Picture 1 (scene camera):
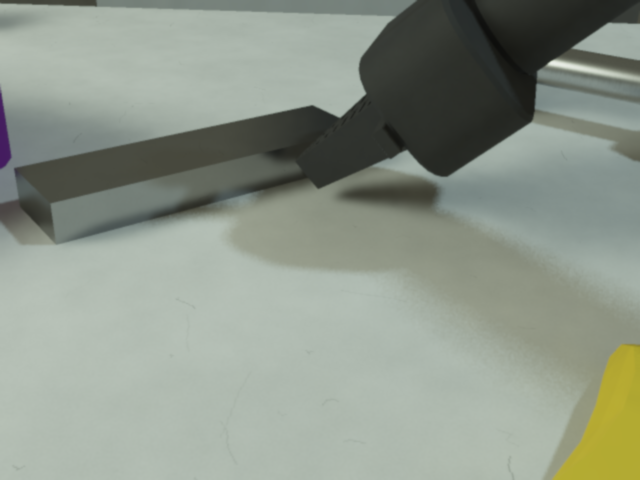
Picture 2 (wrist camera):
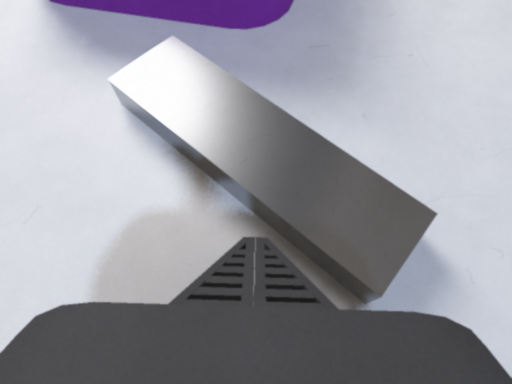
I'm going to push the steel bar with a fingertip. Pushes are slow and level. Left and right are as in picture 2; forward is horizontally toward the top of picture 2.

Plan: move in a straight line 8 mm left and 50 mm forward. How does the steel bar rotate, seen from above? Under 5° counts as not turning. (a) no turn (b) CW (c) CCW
a

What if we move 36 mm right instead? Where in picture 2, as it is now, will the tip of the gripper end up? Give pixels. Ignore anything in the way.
(341, 255)

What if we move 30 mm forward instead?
(255, 190)
